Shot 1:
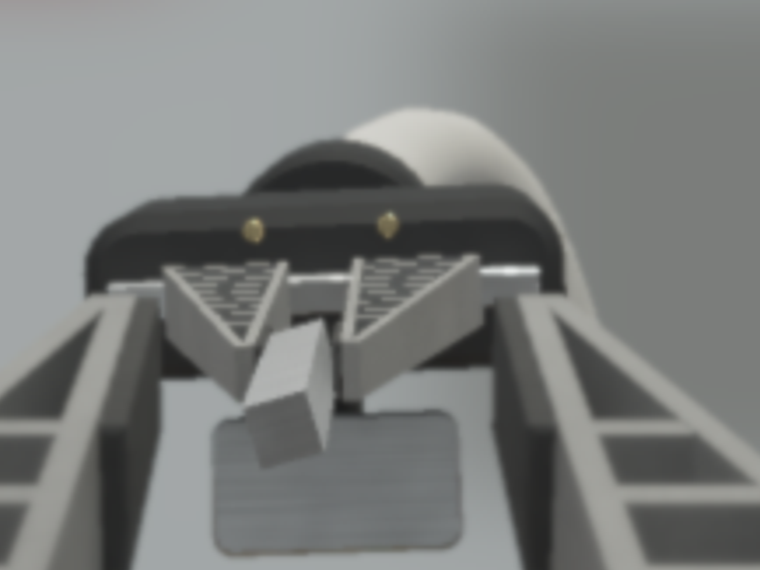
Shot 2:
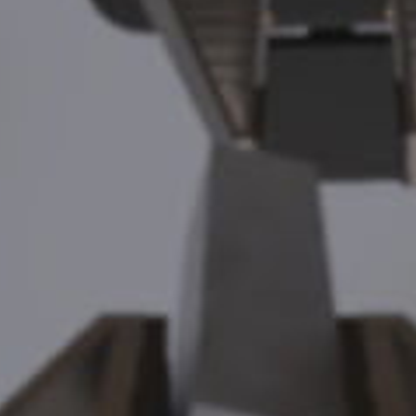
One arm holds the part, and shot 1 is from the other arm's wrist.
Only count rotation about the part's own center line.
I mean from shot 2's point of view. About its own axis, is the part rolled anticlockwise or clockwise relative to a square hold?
clockwise

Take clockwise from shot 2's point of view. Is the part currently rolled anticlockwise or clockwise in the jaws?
clockwise

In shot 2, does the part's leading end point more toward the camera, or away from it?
away
